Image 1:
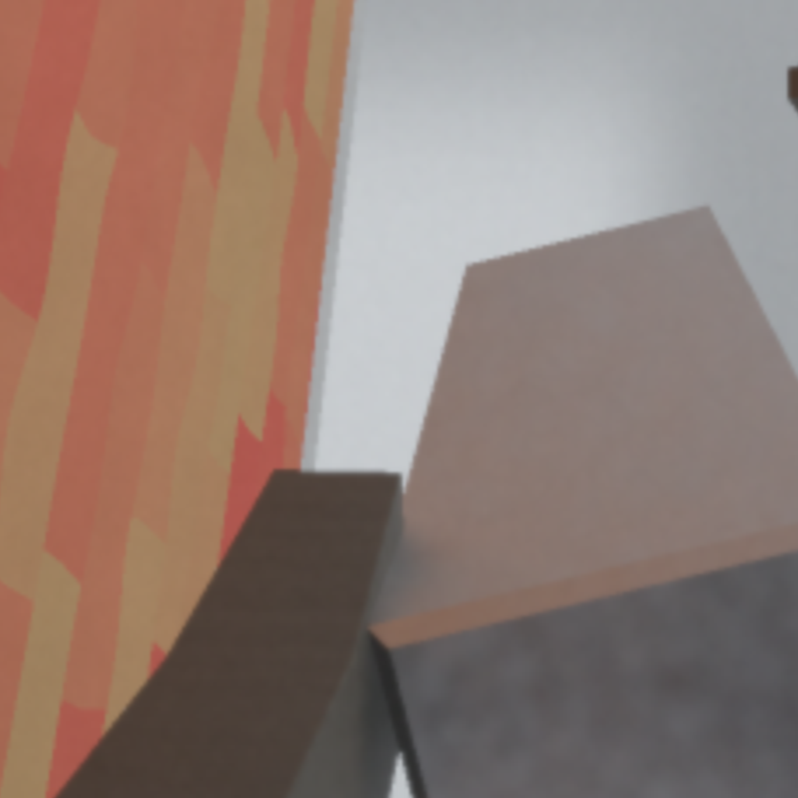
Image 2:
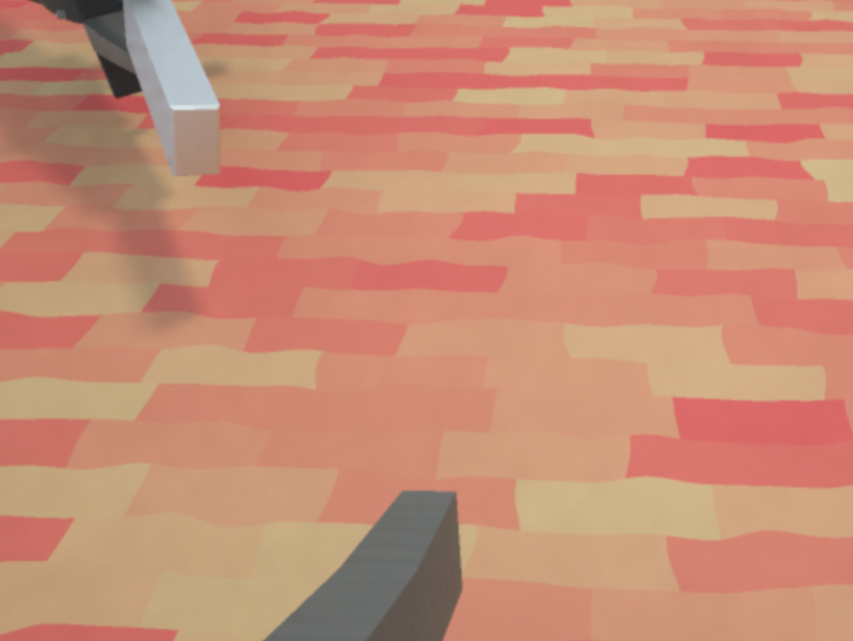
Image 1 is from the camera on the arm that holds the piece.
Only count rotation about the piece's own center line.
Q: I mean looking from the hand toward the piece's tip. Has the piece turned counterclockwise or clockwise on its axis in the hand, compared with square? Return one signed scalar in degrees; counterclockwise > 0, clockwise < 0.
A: 14

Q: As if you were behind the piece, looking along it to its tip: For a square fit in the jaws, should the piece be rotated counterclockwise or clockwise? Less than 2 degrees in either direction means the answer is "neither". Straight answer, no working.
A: clockwise

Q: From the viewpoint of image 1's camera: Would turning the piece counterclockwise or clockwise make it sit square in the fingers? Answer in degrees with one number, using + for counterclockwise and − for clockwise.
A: -14

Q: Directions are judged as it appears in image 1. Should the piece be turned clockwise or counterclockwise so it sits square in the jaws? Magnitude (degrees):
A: 14 degrees clockwise
